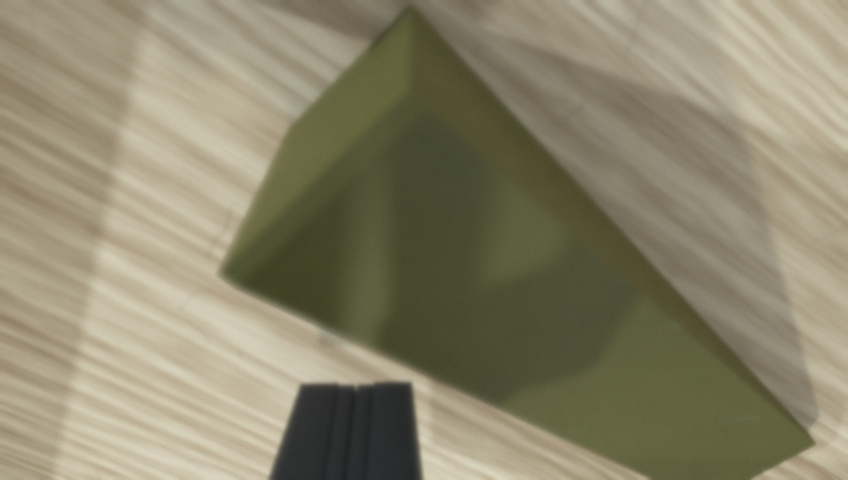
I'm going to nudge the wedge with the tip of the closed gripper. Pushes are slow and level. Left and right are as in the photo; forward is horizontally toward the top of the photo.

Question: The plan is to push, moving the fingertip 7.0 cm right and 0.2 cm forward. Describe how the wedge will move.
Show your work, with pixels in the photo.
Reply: The push goes from (359, 423) to (813, 409).
In the photo, it goes mostly right.
The center of mass is at (544, 293). Projected to the push's height, it's at (542, 288).
The push's line passes below the center of mass.
Pushing right, below the center of mass, turns it counterclockwise.
Answer: It slides, and turns counterclockwise by about 30° (seen from above).
